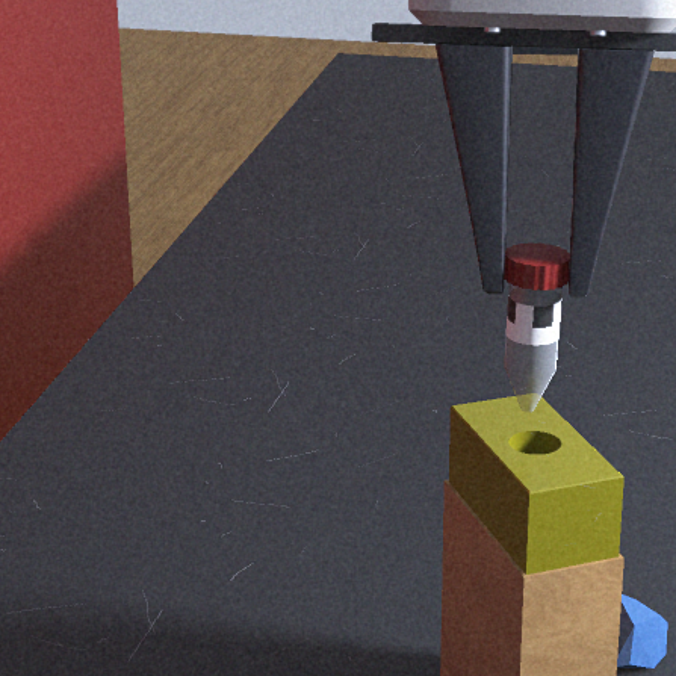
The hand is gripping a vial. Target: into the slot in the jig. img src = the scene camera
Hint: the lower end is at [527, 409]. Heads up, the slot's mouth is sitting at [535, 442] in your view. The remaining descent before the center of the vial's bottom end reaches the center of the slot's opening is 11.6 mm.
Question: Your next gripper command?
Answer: Shift the vial 3.3 mm right and 2.7 mm towards the camera. Then slide it straight in.
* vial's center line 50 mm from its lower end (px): [536, 277]
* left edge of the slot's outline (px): [508, 441]
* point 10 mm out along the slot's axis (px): [536, 417]
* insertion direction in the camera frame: [-0.03, 0.92, 0.39]
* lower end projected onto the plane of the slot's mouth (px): [526, 438]
